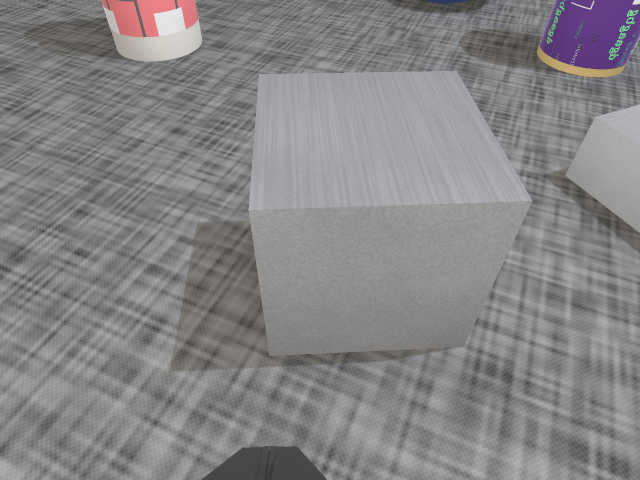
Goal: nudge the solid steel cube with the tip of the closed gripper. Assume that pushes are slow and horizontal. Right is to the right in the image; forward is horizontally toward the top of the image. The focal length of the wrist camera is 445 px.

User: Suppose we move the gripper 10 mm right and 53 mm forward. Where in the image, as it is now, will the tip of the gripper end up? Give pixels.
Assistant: (312, 283)

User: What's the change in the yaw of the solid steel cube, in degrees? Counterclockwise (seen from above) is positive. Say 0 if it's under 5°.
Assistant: -10
